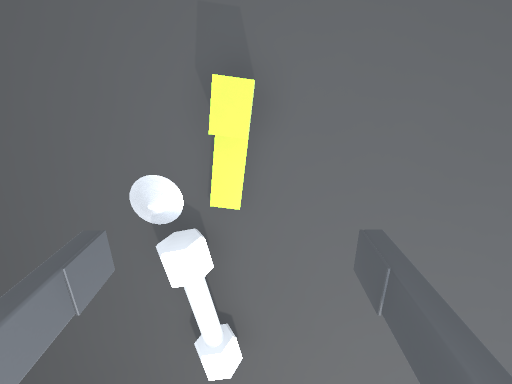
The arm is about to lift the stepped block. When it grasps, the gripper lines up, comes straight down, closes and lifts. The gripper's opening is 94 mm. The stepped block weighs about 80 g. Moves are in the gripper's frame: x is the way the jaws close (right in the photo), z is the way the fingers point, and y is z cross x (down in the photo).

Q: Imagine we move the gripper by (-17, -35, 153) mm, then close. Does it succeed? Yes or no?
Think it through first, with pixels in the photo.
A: Open fingertips: (173, 116) and (281, 115)
Their height above the table: 21 mm
Way in: clear.
The fingers overlap it by 25 mm from their tips.
Width at the pads: 32 mm
Once gripped, the pads press on it about 5° from head-on.
Weight: about 80 g
Center of mass: (231, 125), 8 mm horizontally from the middle of where it's gripped
The pads can hold that.
Answer: Yes
